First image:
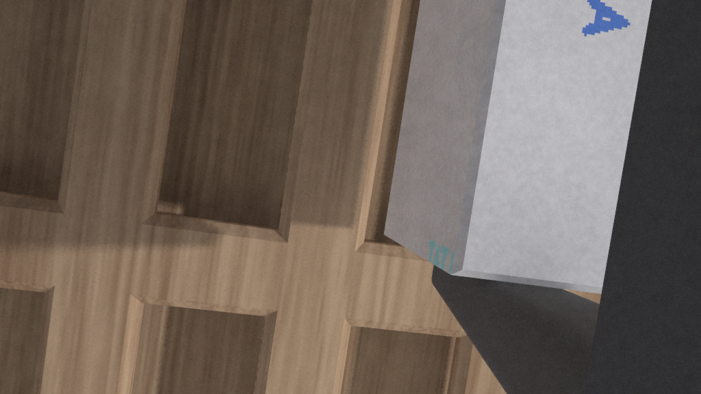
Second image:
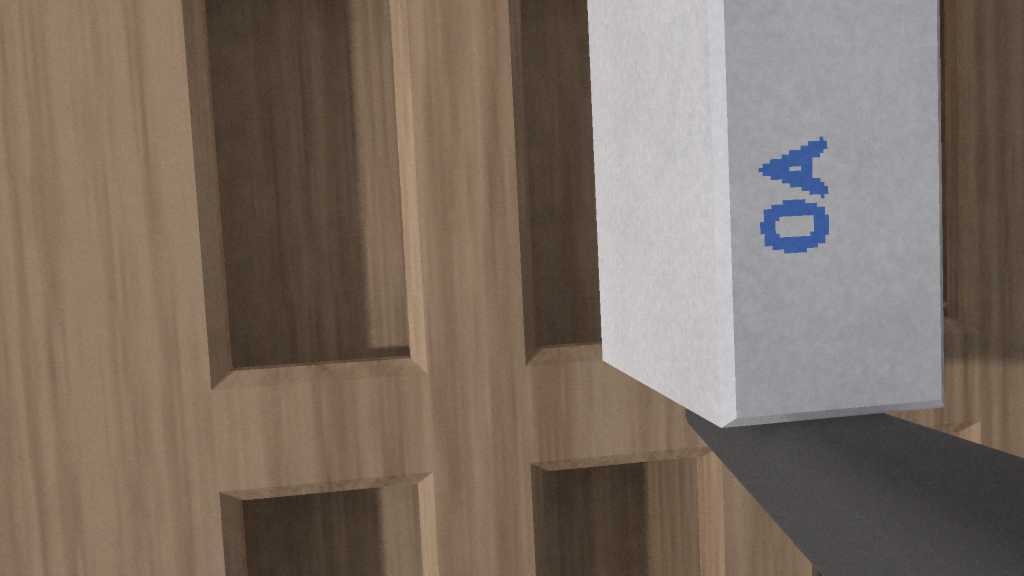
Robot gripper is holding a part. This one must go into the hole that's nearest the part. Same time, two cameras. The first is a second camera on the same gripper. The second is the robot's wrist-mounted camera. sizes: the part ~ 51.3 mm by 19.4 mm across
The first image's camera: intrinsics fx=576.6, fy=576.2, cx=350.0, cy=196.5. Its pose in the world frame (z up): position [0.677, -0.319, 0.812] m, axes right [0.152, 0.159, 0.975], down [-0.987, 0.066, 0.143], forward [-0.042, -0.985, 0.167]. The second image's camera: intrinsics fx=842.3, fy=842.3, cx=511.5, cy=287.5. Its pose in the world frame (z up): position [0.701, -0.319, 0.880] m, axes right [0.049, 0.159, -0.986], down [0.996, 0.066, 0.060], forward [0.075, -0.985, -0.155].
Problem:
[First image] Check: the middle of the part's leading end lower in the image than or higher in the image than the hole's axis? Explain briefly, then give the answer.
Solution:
Leading end at (458,97), hole at (444,114)
Gap along the axis ≈ 14.3 mm
Pushed straight in, it lands at (433,104)
Its miss has a component of 12.3 px up in the image
Scale that way ≈ 5.01 px/mm
Offset = 12.3 / 5.01 = 2.5 mm
So: Higher
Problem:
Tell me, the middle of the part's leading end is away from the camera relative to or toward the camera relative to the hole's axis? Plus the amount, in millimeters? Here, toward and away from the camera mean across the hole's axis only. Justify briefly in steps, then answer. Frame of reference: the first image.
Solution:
The first image: leading end at (458,97), hole at (444,114)
The second image: leading end at (669,142), hole at (615,142)
Let g be the gap along the axis, d the offset away from the first image's camera, and s the offset downward in the first image
s ≈ -2.5 mm
In the first image it looks 2.9 mm out along the axis: 0.32 g + 0.95 d + 0.03 s = 2.9
In the second image it looks 6.1 mm out along the axis: 0.29 g - 0.95 d - 0.1 s = 6.1
Solving: g = 14.5 mm, d = -1.7 mm
So: Toward, 1.7 mm
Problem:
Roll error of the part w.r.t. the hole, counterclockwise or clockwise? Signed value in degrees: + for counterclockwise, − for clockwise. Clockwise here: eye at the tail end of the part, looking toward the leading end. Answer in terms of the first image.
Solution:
0
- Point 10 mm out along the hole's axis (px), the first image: (462,110)
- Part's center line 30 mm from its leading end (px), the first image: (540,72)
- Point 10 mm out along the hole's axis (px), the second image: (637,134)
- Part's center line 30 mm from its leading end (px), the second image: (790,106)
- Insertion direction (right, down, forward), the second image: [-0.16, -0.07, 0.99]
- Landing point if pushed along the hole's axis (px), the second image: (633,153)
